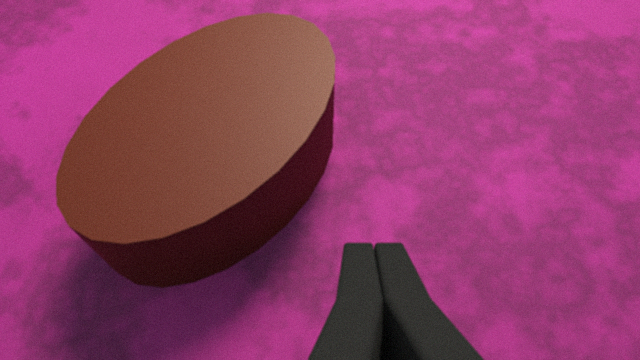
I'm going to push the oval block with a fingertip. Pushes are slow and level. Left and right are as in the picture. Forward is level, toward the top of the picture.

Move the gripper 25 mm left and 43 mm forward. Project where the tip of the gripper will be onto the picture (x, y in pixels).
(263, 127)

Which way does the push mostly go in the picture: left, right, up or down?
up

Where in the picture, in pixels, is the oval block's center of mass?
(216, 147)

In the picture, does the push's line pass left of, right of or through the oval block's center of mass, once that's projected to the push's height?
Right of it

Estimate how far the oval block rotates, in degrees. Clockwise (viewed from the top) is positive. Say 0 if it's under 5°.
-31

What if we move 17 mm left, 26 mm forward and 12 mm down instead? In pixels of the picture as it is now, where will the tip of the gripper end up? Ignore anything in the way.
(298, 207)

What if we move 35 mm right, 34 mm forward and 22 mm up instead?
(541, 100)

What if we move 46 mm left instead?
(157, 292)
